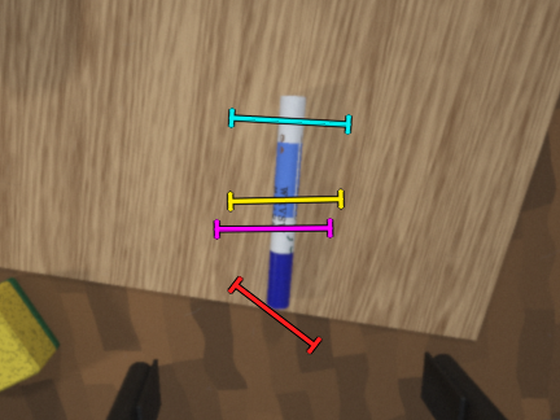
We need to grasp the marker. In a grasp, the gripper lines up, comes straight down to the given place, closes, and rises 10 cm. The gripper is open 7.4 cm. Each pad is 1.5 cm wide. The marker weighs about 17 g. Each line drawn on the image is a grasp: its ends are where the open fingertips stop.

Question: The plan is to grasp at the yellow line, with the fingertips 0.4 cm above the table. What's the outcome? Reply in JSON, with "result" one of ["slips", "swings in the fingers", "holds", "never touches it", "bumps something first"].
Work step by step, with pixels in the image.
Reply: Open fingertips: [230, 201] and [340, 199]
Way in: clear.
The fingers overlap it by 1.2 cm from their tips.
Width at the pads: 1.6 cm
Once gripped, the pads press on it head-on.
Weight: about 17 g
Center of mass: [285, 207], 0.4 cm horizontally from the middle of where it's gripped
The pads can hold that.
Answer: {"result": "holds"}
